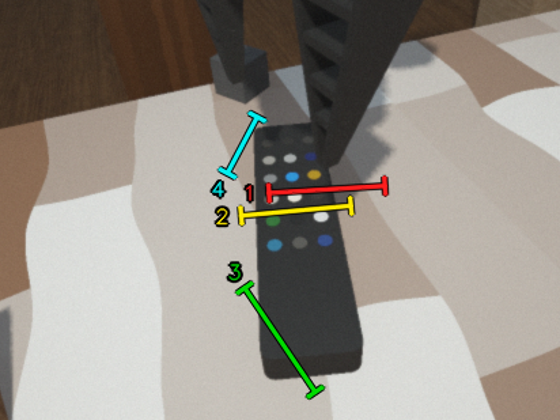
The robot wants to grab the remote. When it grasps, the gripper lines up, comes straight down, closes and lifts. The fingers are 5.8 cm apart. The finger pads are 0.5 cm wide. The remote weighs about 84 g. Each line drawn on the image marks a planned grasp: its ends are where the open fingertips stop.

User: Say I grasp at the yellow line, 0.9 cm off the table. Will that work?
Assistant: Yes
